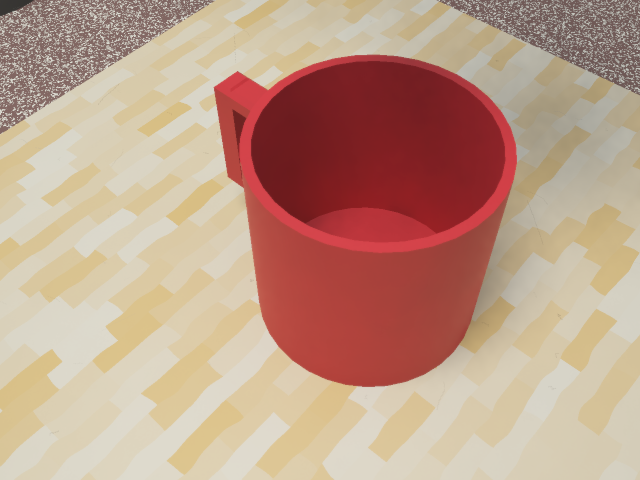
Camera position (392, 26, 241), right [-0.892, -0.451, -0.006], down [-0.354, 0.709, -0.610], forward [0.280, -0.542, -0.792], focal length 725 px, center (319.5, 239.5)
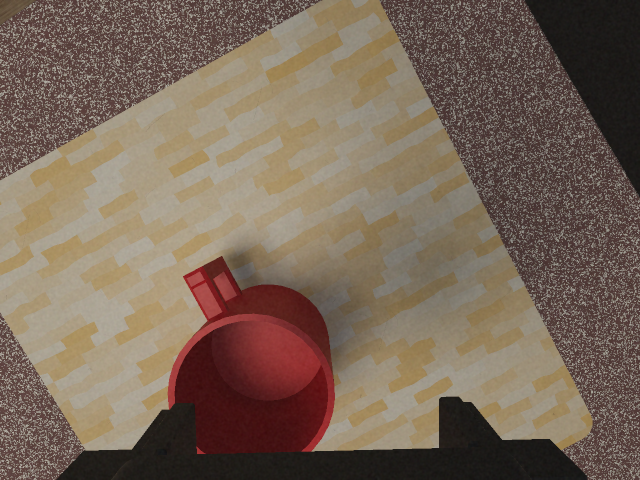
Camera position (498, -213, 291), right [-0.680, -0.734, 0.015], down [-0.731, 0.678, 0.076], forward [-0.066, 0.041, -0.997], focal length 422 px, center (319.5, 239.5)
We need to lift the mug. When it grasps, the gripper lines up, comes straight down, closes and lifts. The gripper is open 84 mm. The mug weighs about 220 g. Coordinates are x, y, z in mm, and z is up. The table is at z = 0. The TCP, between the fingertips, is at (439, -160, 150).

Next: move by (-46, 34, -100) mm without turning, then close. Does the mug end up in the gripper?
No.

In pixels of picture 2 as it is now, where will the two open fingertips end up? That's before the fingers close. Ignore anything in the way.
(256, 438) and (398, 434)

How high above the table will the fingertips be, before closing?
50 mm

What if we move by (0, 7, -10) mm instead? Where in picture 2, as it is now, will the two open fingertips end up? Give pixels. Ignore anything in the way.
(190, 435) and (416, 430)

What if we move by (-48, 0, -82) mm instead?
(298, 417) and (451, 413)

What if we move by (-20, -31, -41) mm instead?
(303, 373) and (491, 369)

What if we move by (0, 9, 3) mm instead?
(174, 461) and (421, 454)
